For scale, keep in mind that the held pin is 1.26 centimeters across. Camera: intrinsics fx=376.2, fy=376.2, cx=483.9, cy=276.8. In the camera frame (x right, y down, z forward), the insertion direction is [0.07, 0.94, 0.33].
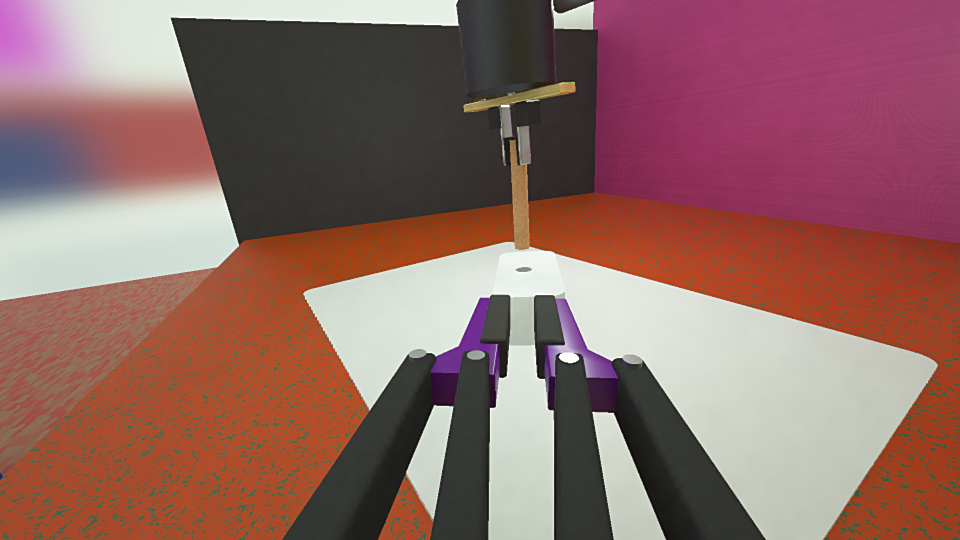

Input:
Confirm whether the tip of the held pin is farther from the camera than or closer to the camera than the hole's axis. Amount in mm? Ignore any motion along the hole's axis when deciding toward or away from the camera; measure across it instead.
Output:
Hard to tell from this view: somewhere between 9 mm closer and 2 mm farther. A closer look or another angle would help.
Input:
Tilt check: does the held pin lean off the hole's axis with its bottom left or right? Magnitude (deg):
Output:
0°
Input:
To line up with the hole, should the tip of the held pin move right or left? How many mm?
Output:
1 mm right
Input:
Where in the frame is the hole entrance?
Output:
(523, 269)
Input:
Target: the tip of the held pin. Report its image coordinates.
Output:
(522, 247)
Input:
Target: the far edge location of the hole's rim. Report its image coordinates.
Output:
(523, 266)
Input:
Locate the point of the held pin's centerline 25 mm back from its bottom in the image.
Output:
(521, 218)
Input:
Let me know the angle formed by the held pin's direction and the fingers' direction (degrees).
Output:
3
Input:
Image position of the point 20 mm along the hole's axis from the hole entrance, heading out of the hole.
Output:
(522, 247)
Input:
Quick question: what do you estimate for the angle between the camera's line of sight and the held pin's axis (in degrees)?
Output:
75
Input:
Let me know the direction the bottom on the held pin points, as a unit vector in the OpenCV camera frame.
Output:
[0.07, 0.94, 0.33]
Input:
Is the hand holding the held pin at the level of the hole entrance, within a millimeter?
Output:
no
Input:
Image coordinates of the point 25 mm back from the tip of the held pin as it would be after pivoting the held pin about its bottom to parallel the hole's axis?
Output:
(521, 218)
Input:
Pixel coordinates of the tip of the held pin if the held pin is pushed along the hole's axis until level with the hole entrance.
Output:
(523, 269)
